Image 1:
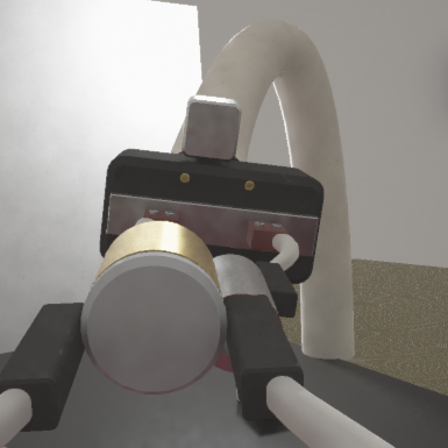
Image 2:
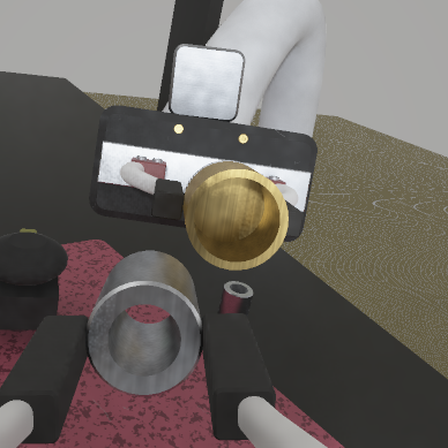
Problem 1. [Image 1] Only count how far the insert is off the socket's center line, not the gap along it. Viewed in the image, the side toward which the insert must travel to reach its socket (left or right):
Left
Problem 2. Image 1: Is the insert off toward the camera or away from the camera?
away from the camera
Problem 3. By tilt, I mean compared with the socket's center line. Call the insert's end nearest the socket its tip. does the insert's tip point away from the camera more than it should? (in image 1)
yes
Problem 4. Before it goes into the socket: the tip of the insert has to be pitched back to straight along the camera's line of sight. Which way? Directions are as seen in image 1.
Toward the lens
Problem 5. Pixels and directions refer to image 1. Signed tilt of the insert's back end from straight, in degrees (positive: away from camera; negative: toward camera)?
-3°
